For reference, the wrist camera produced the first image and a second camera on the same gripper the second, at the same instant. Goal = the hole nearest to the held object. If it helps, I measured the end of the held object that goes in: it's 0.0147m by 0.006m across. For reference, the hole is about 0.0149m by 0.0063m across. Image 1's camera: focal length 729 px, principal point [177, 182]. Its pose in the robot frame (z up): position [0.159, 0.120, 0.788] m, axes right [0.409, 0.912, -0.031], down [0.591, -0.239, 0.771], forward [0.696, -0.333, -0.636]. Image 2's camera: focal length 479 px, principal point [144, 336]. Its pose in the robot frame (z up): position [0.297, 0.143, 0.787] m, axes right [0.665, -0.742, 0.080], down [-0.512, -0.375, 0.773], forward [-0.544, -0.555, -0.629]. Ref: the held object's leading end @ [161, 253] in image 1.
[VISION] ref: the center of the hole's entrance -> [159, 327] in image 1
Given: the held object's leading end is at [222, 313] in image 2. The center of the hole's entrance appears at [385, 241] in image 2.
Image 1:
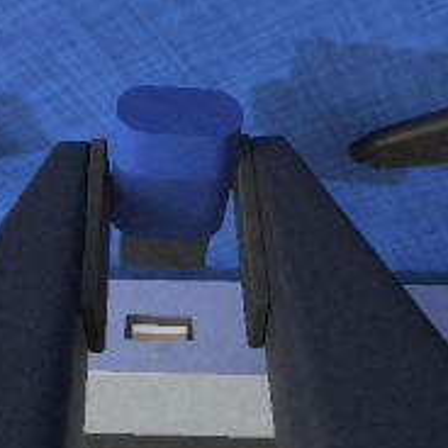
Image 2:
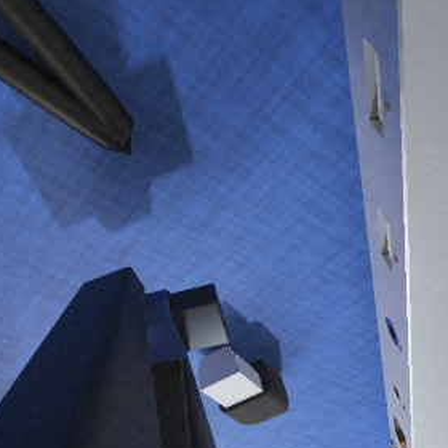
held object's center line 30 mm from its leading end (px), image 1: [178, 126]
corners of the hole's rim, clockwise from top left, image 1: [125, 314], [193, 315], [193, 341], [123, 339]
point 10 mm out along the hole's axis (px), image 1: [157, 304]
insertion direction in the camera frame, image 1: [0.01, 0.64, 0.77]
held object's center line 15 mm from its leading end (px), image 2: [158, 328]
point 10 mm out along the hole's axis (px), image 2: [337, 258]
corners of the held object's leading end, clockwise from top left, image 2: [213, 281], [226, 324], [229, 343], [216, 301]
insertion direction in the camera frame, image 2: [0.90, -0.32, -0.28]
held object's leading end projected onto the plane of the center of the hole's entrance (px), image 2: [395, 252]
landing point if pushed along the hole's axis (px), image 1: [166, 351]
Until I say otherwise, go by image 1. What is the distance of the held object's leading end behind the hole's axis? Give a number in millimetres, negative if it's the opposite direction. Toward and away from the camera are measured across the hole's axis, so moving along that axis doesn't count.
-5.8
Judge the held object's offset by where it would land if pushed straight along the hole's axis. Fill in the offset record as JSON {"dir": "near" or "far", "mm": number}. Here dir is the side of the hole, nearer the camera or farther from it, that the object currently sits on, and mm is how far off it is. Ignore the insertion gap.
{"dir": "near", "mm": 5.8}
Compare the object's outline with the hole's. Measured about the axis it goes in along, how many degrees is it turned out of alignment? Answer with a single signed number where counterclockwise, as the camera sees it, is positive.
+3.3 degrees
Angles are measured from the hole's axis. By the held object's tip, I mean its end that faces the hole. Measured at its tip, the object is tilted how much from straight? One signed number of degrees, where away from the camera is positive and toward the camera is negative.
-2.9°
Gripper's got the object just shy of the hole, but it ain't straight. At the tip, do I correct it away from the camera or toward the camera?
Away
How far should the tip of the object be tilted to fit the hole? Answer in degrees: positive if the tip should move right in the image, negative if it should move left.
+6.5°
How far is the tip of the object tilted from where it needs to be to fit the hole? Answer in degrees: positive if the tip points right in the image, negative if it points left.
-6.5°
